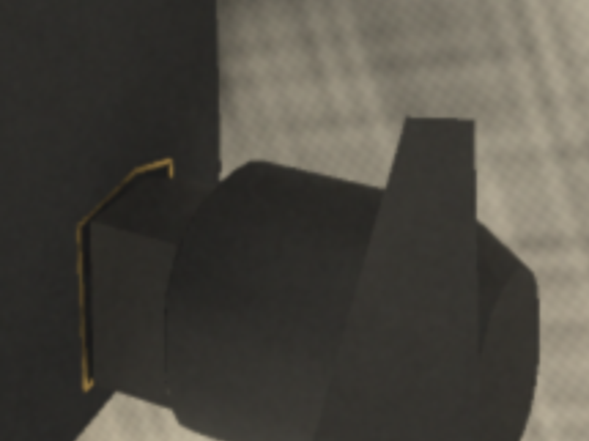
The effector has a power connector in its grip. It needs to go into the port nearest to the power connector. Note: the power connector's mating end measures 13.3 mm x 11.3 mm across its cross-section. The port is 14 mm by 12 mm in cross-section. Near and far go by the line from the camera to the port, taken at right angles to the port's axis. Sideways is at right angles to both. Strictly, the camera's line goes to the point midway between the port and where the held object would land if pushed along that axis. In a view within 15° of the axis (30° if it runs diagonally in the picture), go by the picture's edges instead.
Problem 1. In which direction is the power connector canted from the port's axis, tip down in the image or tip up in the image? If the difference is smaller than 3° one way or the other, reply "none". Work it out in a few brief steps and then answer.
Tip at (134, 263)
30 mm back along its center line: (453, 354)
If it were straight, that would be at (460, 365)
The difference has a component of 9.0 px up in the image
At about 15.67 px/mm, that's 9.0 / 15.67 = 0.6 mm
Its back end leans asin(0.6 / 30) = 1° that way, so its tip points down in the image
Answer: none

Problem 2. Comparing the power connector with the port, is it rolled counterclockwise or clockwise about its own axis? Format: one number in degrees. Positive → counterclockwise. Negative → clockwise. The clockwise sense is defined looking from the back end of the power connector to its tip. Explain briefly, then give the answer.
Across its tip, its midline runs from (133, 185) to (136, 341)
Matched to the port, that would run from (128, 189) to (141, 336)
So it's rolled about 6° clockwise
Answer: -6

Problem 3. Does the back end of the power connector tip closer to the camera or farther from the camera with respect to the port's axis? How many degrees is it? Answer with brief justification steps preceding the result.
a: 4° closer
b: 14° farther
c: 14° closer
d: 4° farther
Tip at (134, 263)
30 mm back along its center line: (453, 354)
If it were straight, that would be at (460, 365)
The difference has a component of 8.1 px closer to the camera
At about 4.0 px/mm, that's 8.1 / 4.0 = 2.0 mm
Its back end leans asin(2.0 / 30) = 4° that way, so its tip points farther from the camera
Answer: a
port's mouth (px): (129, 258)

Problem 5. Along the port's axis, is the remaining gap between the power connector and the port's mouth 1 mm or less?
yes
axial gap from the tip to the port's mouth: 0.7 mm
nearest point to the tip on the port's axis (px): (136, 260)
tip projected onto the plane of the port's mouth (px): (127, 260)
